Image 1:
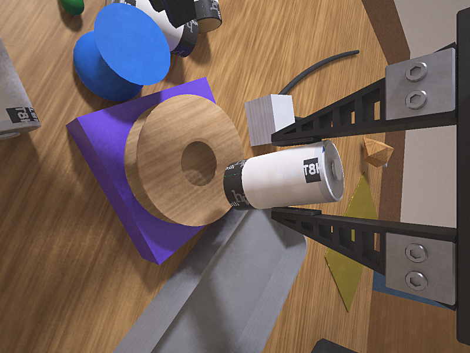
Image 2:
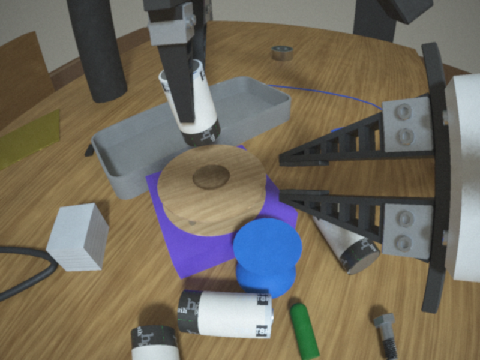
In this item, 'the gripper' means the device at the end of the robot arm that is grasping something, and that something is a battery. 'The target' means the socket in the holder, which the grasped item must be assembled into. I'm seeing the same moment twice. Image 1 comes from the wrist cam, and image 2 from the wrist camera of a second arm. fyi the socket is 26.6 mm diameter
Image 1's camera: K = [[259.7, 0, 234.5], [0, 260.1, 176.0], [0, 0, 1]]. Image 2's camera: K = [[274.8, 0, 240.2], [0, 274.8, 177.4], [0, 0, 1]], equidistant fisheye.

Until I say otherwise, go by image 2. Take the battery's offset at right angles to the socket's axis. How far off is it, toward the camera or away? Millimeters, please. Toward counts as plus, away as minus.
-14.3 mm
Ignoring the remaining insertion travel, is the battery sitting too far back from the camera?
Yes.
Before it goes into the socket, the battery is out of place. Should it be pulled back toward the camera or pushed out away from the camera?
Pulled back
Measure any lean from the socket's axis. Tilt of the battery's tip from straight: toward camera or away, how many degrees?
Away, 5°
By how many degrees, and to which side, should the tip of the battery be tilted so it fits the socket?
9° to the left
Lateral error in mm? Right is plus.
-1.5 mm
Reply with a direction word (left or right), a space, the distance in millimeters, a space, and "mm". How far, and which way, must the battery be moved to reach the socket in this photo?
right 1.5 mm
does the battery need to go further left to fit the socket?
no
